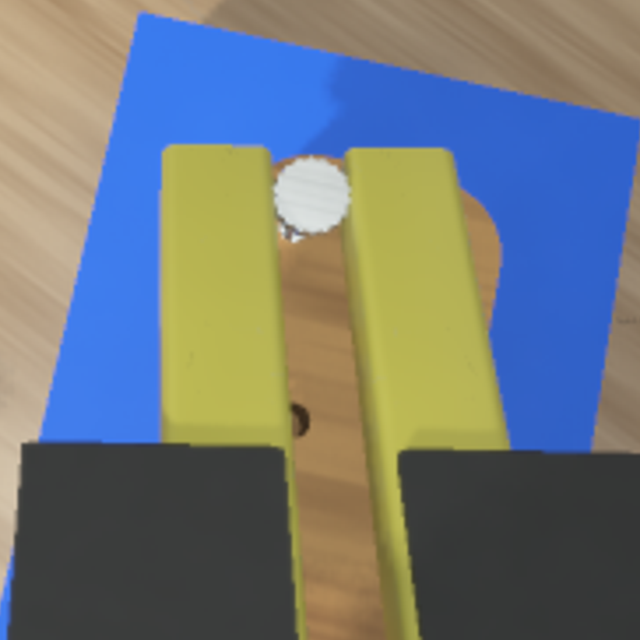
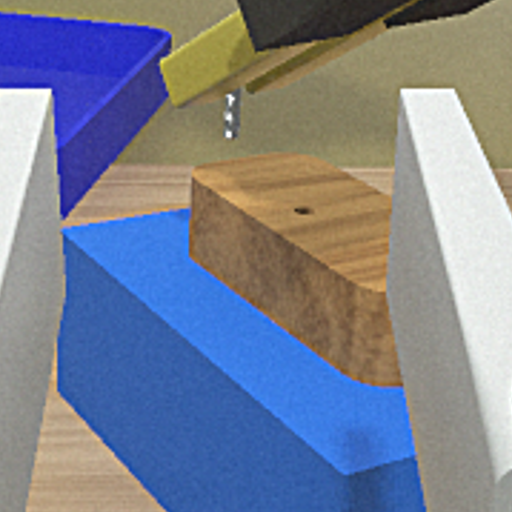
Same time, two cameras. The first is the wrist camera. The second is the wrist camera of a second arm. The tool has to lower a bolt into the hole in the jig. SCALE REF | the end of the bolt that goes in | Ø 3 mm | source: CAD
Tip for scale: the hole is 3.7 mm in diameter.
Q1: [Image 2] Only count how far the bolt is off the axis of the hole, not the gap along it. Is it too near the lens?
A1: No

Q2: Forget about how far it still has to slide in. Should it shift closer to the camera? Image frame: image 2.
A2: Yes

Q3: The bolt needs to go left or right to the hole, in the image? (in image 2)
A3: Right

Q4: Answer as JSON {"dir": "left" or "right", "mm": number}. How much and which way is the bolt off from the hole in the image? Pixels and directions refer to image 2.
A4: {"dir": "left", "mm": 13.9}
